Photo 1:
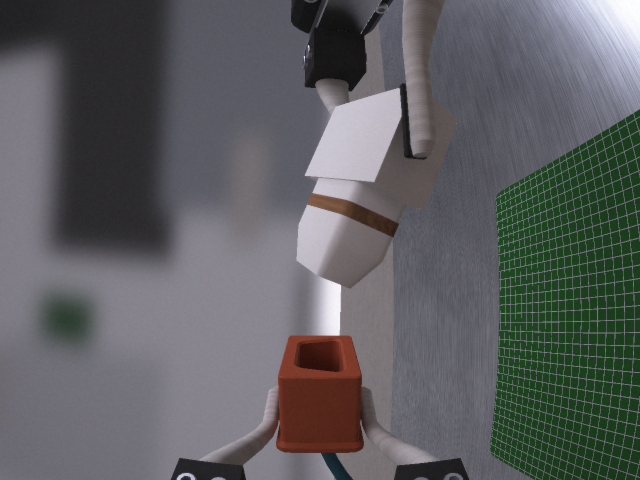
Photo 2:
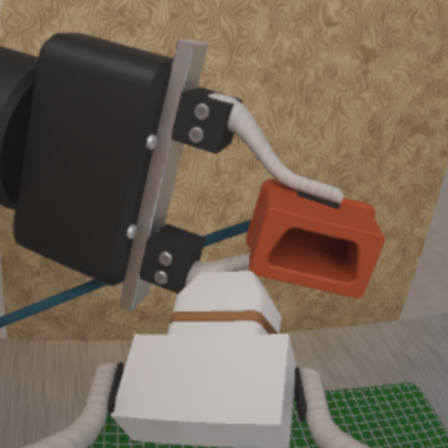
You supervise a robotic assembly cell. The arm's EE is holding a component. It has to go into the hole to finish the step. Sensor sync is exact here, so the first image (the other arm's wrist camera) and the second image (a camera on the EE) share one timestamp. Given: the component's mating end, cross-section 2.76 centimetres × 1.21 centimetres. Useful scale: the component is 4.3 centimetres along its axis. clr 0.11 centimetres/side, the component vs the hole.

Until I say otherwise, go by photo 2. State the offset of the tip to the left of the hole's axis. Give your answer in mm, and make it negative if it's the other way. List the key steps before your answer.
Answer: Tip at [227, 282], hole at [317, 256]
Gap along the axis ≈ 30.6 mm
Pushed straight in, it lands at [233, 235]
Its miss has a component of 82.9 px to the left
Scale that way ≈ 3.19 px/mm
Offset = 82.9 / 3.19 = 26.0 mm
Answer: 26.0
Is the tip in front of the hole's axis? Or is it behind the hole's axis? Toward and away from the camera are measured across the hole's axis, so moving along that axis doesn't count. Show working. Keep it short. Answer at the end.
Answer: Photo 2: tip at [227, 282], hole at [317, 256]
Photo 1: tip at [320, 272], hole at [319, 353]
Let g be the gap along the axis, d the offset away from photo 2's camera, and s the offset to the right in photo 2
s ≈ -25.9 mm
In photo 2 it looks 1.5 mm out along the axis: 0.45 g + 0.88 d + 0.15 s = 1.5
In photo 1 it looks 19.0 mm out along the axis: 0.94 g + 0.12 d + 0.33 s = 19.0
Solving: g = 30.5 mm, d = -9.5 mm
Answer: In front
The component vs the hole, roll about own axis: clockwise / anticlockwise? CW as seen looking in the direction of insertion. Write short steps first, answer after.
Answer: Across its tip, its midline runs from [194, 283] to [261, 280]
Matched to the hole, that would run from [194, 273] to [261, 289]
So it's rolled about 25° anticlockwise
Answer: Anticlockwise
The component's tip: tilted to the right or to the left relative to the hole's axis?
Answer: Right
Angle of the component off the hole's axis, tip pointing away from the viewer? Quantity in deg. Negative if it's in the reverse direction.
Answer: -22
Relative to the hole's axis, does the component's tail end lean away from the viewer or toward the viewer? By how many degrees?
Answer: 22 deg away
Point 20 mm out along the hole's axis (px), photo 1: [319, 293]
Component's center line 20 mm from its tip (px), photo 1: [353, 194]
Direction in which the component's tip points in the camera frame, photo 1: [-0.40, 0.92, 0.02]
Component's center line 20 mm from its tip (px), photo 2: [216, 346]
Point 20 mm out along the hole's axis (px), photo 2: [324, 286]
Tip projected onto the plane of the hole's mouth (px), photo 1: [320, 389]
